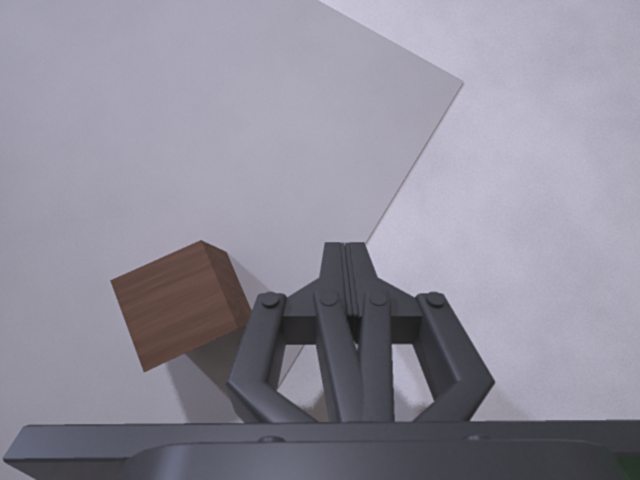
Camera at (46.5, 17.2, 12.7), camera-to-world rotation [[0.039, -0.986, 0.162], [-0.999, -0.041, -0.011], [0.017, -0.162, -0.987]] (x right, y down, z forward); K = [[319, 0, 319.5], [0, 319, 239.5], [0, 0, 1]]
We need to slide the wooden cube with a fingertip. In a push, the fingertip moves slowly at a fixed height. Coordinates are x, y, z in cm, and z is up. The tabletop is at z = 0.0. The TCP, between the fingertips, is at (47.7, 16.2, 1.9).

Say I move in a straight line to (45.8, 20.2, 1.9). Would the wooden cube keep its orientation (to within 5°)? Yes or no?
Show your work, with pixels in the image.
The push goes from (343, 256) to (223, 307).
In the image, it goes mostly left.
The center of mass is at (191, 302).
The push's line passes below the center of mass.
Pushing left, below the center of mass, turns it clockwise.
Answer: No
